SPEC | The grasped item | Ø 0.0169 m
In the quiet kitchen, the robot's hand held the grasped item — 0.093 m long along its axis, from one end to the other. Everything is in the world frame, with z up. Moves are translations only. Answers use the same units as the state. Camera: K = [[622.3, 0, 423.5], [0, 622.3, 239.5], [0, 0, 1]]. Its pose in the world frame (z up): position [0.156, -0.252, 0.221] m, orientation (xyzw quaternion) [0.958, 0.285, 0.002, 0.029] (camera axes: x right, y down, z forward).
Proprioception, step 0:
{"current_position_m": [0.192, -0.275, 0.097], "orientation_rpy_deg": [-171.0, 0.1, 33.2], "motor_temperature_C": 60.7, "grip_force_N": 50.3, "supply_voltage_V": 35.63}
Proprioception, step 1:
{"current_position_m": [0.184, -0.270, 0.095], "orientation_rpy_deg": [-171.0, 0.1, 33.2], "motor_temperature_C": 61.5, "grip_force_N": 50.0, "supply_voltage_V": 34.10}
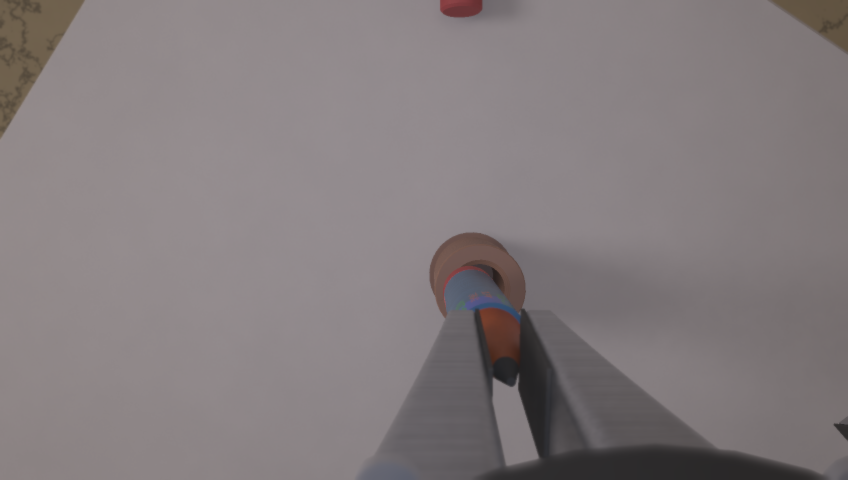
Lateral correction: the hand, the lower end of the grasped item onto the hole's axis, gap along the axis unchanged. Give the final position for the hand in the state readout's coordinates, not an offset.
[0.189, -0.268, 0.095]
